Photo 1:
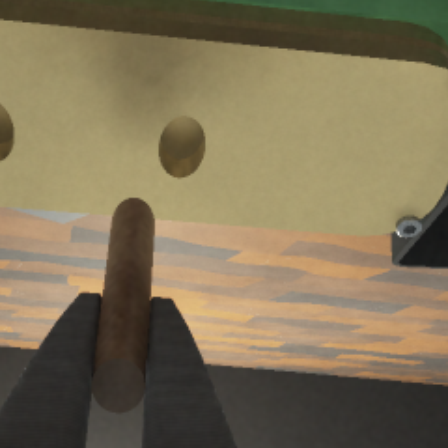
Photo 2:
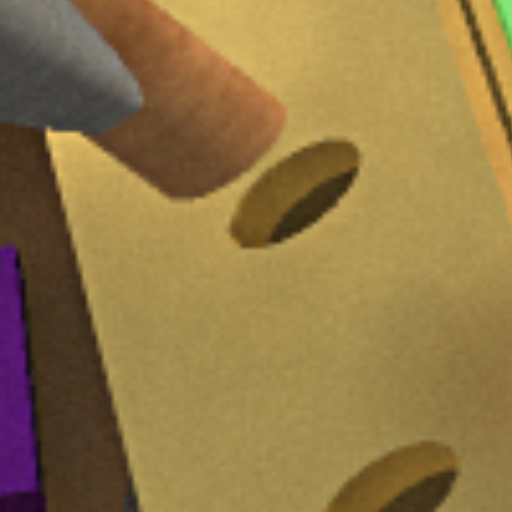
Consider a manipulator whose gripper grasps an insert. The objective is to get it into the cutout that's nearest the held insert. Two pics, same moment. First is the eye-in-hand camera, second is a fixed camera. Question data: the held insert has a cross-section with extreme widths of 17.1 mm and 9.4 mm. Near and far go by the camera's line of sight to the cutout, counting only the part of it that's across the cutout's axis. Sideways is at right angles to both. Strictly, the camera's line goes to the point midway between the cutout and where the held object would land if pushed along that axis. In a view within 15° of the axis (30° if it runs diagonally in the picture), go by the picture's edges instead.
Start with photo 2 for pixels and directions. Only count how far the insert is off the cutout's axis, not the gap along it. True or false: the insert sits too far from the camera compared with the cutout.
False
